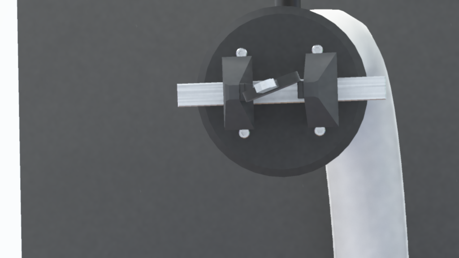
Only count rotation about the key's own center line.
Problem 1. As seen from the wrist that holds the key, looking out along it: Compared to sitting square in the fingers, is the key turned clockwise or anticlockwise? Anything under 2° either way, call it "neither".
clockwise

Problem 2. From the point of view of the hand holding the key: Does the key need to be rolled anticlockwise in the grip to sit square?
yes
